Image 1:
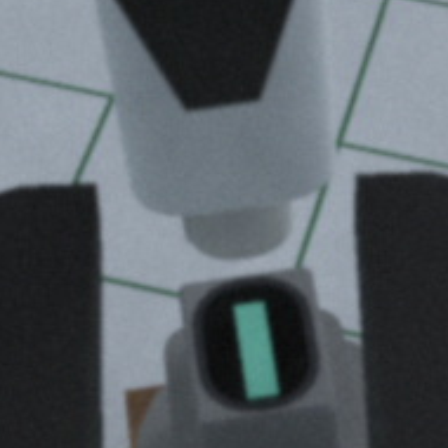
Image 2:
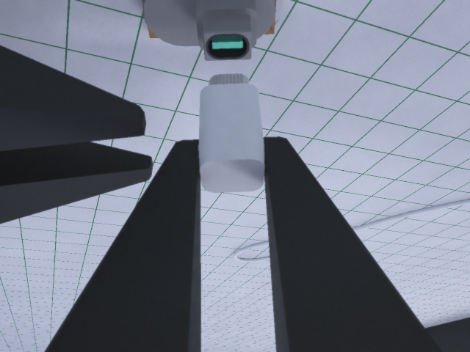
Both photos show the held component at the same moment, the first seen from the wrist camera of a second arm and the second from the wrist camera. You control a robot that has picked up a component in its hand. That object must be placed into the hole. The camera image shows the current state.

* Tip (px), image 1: (236, 201)
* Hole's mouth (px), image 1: (255, 342)
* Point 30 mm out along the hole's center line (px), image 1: (216, 40)
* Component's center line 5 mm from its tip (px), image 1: (229, 149)
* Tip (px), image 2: (229, 83)
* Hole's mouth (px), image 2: (227, 46)
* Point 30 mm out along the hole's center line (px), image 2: (230, 124)
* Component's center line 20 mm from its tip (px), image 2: (231, 141)
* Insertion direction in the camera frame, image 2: [-0.03, -0.81, 0.58]
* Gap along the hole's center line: 15.4 mm
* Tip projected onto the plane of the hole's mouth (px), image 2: (227, 46)
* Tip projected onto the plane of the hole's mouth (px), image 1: (254, 342)
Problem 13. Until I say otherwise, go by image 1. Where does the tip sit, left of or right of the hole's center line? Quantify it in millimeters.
0.1 mm left
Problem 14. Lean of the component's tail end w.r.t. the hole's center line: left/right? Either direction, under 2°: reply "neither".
neither
